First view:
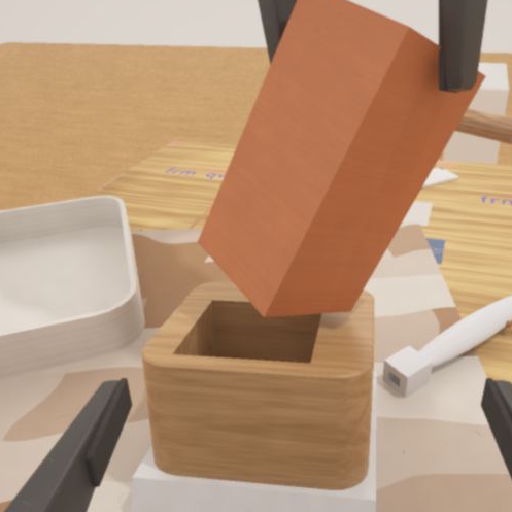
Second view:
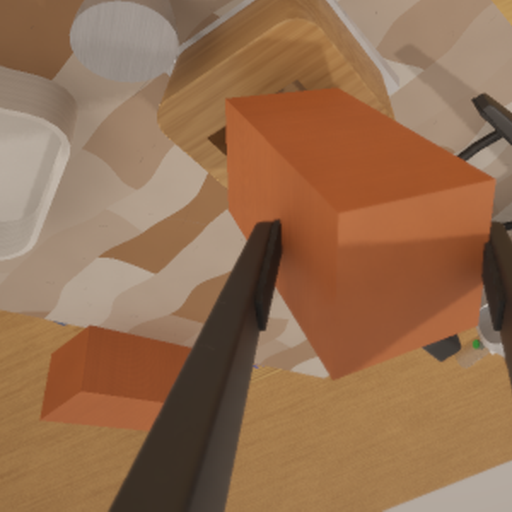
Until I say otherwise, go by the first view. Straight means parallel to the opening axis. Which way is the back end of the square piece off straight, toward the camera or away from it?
Toward the camera, by 7°.
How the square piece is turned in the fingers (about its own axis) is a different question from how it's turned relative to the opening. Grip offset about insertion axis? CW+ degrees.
+3°
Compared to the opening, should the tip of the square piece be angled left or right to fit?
Right.
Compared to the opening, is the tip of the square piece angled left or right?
Left.
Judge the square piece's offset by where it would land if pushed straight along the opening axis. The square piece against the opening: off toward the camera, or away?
away
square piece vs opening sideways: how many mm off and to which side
7.0 mm, right
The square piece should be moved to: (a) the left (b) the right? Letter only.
a
